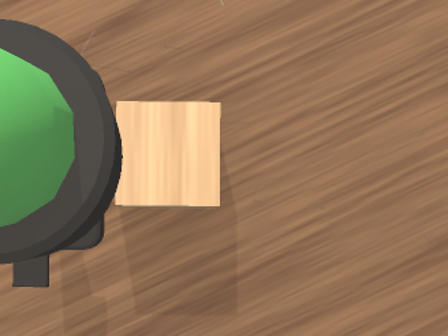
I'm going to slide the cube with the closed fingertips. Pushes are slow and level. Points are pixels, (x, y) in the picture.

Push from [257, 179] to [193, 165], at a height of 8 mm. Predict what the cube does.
It slides along with almost no turn.

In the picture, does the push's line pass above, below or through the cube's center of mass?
Through it

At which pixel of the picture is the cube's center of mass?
[167, 157]

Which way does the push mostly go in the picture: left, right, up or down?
left
